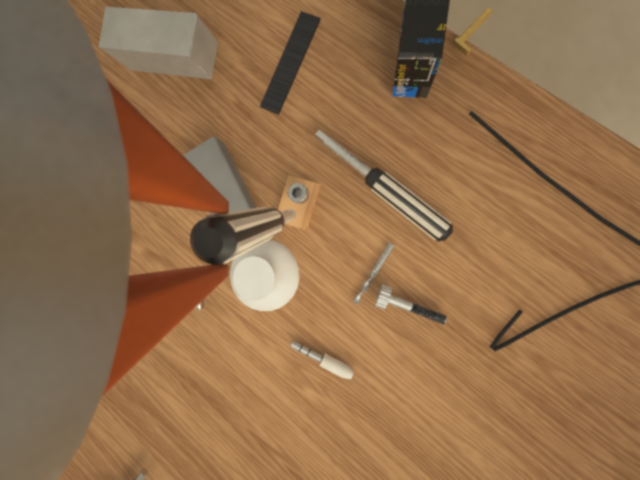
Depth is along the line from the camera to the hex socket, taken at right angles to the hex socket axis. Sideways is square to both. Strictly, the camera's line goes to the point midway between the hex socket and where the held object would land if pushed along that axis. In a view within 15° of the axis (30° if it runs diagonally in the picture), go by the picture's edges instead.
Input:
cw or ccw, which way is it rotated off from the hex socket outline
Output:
ccw
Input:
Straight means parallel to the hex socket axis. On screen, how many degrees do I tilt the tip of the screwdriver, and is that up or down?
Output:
7°, down
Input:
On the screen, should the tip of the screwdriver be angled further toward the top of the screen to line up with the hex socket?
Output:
No
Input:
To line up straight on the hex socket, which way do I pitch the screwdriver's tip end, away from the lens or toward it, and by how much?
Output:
Toward the lens, 7°
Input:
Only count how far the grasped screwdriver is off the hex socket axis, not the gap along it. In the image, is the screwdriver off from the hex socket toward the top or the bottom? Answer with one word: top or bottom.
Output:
bottom
